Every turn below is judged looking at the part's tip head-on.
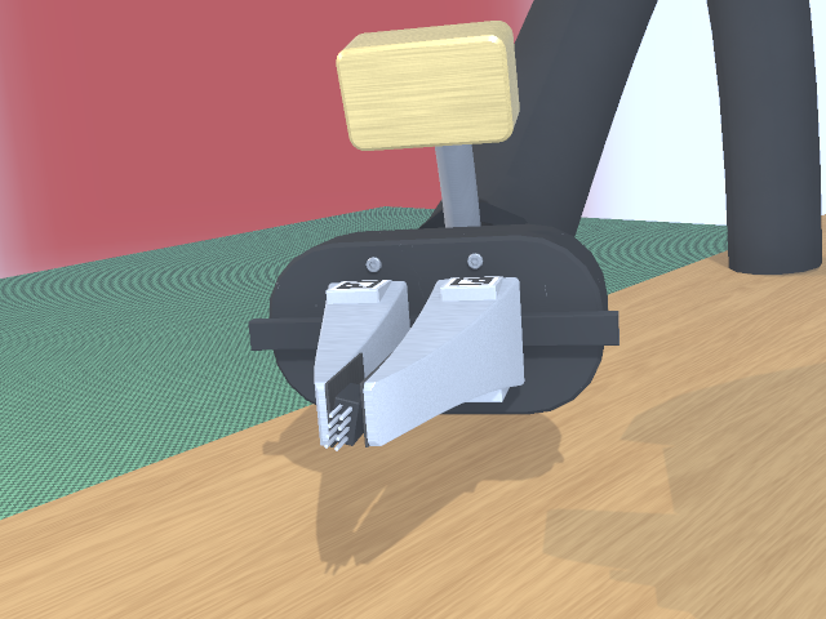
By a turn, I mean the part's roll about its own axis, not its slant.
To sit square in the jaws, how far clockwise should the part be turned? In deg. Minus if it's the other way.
-13.7

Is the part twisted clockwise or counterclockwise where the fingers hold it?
Clockwise
